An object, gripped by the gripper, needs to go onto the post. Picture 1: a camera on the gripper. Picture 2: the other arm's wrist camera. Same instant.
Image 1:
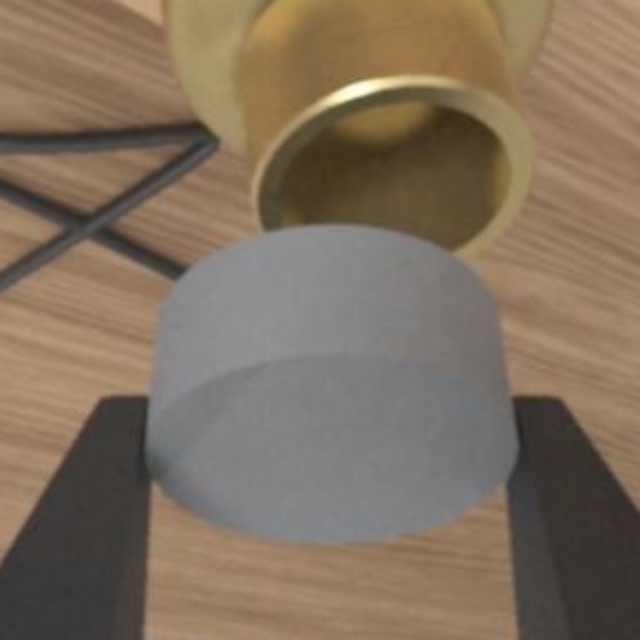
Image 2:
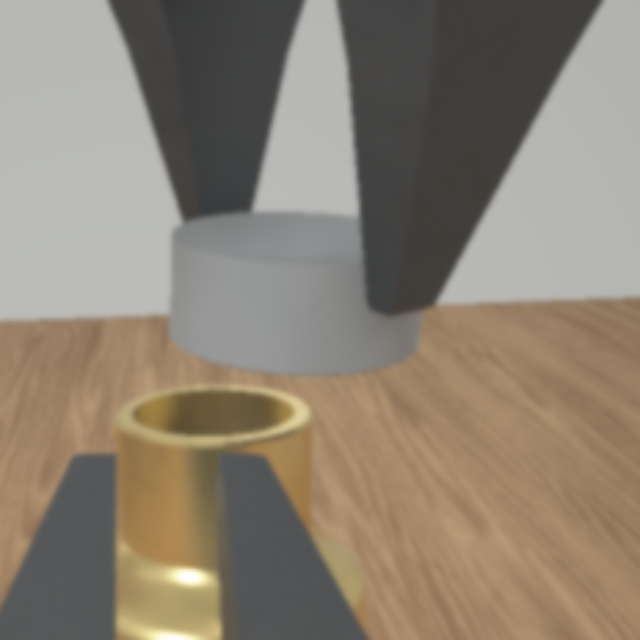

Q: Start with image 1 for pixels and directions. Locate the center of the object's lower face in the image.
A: (327, 339)
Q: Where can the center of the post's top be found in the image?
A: (394, 195)
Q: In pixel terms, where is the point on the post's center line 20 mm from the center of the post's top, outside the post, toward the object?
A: (430, 370)
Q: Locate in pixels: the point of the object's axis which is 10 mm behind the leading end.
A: (329, 431)
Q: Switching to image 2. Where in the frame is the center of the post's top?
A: (212, 411)
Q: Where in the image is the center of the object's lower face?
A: (292, 336)
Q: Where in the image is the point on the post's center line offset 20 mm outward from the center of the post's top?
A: (210, 263)
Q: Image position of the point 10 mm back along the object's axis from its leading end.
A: (297, 260)
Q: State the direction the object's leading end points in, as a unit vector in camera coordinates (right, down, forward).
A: [0.00, 0.92, 0.39]
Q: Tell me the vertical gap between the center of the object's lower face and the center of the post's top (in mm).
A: 10.4 mm
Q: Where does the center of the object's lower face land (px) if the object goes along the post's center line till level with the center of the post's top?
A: (291, 413)
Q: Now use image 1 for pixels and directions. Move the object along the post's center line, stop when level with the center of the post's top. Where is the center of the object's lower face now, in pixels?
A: (315, 254)
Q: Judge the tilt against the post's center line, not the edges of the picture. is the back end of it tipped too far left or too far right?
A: left
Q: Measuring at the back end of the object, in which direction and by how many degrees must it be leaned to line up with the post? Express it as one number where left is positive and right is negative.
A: -5°
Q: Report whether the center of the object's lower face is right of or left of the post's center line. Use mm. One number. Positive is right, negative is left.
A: -8.4
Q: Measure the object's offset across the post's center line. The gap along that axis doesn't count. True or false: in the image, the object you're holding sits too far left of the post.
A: True
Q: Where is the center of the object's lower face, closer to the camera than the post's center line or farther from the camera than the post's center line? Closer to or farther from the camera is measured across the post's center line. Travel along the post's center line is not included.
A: Farther
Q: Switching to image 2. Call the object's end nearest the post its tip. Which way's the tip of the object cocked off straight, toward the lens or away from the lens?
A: Away
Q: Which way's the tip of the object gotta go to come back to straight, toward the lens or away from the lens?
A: Toward
